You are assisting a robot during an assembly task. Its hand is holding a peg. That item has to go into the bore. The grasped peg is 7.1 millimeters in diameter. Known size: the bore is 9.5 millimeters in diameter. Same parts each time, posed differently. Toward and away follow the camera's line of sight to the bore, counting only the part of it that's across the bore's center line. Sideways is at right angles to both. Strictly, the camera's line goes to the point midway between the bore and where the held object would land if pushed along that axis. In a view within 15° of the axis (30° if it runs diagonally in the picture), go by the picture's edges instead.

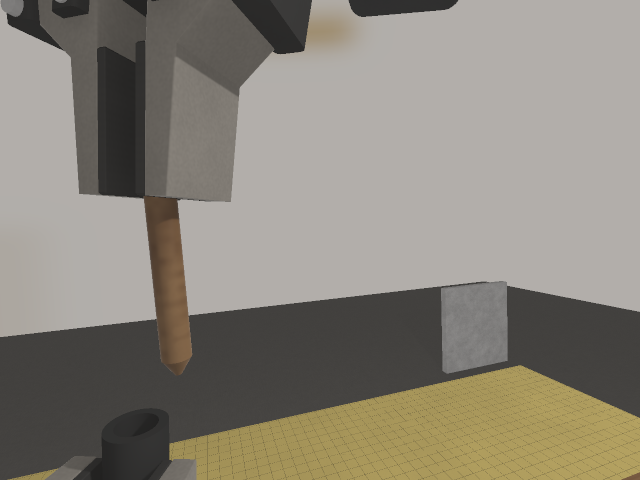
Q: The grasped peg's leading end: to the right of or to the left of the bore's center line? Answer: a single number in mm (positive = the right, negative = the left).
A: +9.2
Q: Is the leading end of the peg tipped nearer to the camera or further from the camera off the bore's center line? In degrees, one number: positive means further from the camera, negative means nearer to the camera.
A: +1
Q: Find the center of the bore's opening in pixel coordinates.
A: (136, 424)
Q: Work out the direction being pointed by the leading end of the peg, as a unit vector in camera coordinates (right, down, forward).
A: [0.05, 0.99, 0.10]

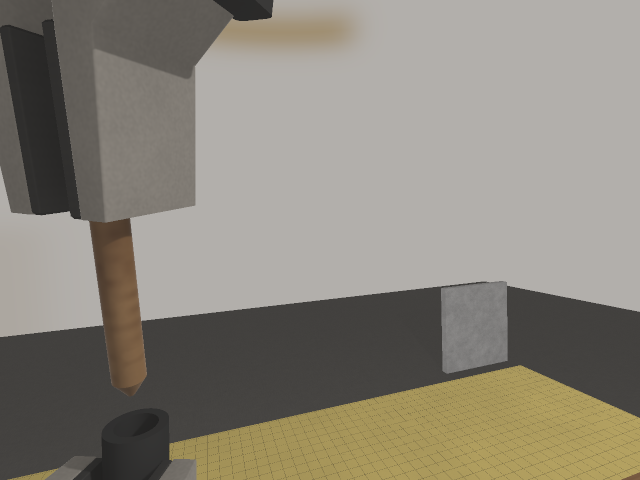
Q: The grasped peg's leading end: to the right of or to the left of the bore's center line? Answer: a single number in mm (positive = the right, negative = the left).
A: -0.9
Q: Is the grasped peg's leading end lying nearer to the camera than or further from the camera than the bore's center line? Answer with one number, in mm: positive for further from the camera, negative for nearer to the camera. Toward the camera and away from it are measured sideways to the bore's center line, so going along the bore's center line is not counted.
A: -0.9
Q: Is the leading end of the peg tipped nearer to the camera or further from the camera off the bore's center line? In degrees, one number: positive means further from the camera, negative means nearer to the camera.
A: +10
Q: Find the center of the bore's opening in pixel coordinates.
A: (136, 424)
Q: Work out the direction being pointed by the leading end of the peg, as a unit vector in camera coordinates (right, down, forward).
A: [-0.03, 0.97, 0.24]

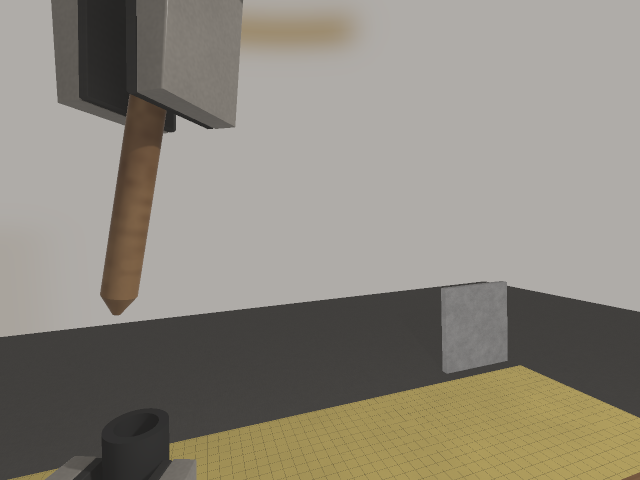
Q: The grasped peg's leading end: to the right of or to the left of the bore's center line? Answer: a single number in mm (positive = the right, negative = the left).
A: -3.5
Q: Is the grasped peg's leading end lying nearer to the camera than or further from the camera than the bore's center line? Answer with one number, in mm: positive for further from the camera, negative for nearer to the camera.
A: -3.9
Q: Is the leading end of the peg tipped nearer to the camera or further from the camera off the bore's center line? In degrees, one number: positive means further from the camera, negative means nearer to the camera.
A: +6
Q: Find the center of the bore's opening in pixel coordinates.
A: (136, 424)
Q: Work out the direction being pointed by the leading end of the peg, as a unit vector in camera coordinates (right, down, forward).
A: [-0.19, 0.98, 0.06]

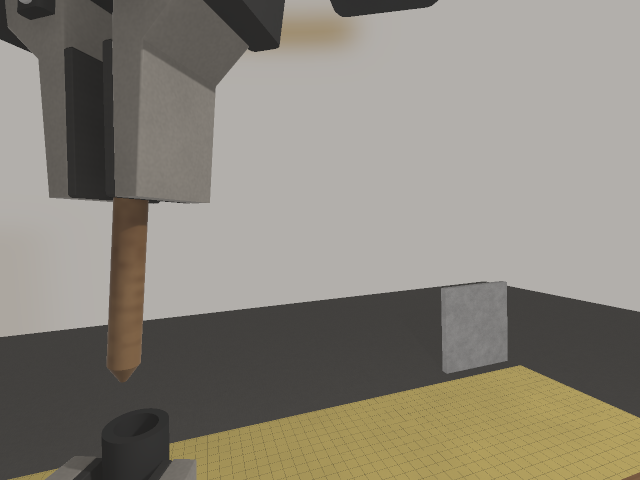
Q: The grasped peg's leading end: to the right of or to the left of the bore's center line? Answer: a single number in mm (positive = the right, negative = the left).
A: -2.6
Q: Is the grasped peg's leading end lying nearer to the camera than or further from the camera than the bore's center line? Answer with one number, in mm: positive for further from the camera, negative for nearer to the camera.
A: +3.2
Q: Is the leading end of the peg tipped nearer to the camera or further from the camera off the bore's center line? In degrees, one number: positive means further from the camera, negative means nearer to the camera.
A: +3
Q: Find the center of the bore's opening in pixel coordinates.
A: (136, 424)
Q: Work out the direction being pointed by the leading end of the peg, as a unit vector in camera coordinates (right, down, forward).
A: [-0.09, 0.99, 0.08]
